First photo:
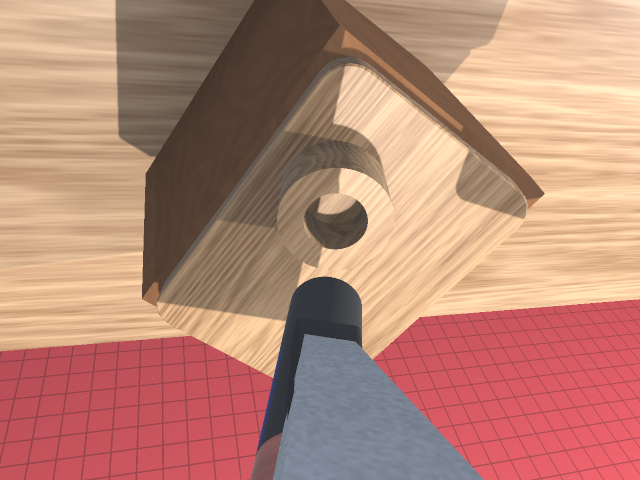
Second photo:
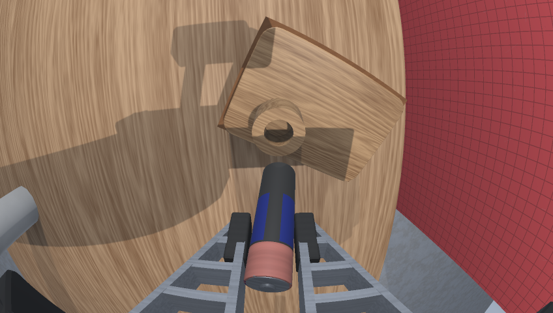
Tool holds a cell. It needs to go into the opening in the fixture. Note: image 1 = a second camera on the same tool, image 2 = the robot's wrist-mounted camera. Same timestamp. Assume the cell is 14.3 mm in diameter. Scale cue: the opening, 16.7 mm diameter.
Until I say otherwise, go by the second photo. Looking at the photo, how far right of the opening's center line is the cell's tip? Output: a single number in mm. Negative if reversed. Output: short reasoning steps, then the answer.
Tip at [279, 174], opening at [278, 133]
Gap along the axis ≈ 35.1 mm
Pushed straight in, it lands at [278, 137]
Its miss has a component of 0.2 px left
Scale that way ≈ 1.77 px/mm
Offset = 0.2 / 1.77 = 0.1 mm
Answer: -0.1
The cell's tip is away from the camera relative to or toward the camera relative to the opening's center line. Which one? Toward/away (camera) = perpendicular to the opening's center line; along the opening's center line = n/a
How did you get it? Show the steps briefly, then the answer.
The second photo: tip at [279, 174], opening at [278, 133]
The first photo: tip at [326, 306], opening at [335, 222]
Let g be the gap along the axis, d the offset away from the second photo's camera, and s the offset to the right in the second photo
s ≈ -0.1 mm
In the second photo it looks 17.8 mm out along the axis: 0.43 g + 0.9 d = 17.8
In the first photo it looks 16.7 mm out along the axis: 0.5 g - 0.2 d + 0.84 s = 16.7
Solving: g = 34.8 mm, d = 3.1 mm
Answer: away
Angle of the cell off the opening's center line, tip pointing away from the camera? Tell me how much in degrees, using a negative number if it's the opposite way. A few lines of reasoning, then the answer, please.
Tip at [279, 174]
50 mm back along its center line: [267, 285]
If it were straight, that would be at [280, 280]
The difference has a component of 6.5 px away from the camera
At about 1.49 px/mm, that's 6.5 / 1.49 = 4.4 mm
Its tail end leans asin(4.4 / 50) = 5° that way, so its tip points toward the camera
Answer: -5
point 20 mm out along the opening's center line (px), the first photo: [338, 266]
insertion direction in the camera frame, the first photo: [0.00, -0.52, 0.85]
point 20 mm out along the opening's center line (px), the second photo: [279, 151]
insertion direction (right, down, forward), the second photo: [0.00, -0.52, 0.85]
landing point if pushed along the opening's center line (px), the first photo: [324, 220]
